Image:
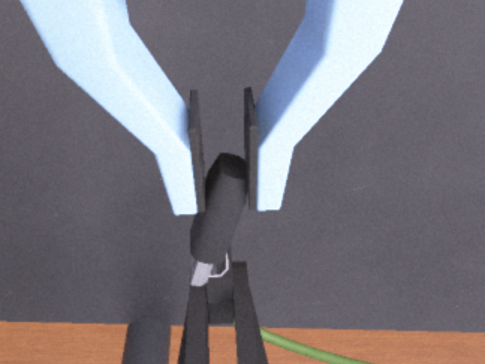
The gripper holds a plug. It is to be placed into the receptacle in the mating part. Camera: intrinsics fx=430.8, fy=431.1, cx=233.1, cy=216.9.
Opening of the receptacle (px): (217, 256)

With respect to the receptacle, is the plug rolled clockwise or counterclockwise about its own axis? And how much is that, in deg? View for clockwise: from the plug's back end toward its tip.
0°
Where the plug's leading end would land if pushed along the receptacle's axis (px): (199, 278)

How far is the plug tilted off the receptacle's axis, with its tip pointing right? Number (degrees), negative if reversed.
-19
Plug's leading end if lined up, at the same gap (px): (217, 246)
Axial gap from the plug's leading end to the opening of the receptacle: 4.5 mm
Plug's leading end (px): (198, 269)

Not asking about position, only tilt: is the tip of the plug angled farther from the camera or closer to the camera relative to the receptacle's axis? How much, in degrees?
8° closer

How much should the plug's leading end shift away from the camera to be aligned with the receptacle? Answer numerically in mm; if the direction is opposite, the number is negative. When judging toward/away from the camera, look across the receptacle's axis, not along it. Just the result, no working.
7.8

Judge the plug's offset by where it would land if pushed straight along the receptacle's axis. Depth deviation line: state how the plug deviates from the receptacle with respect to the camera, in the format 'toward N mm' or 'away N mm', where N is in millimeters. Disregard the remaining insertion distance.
toward 7.8 mm
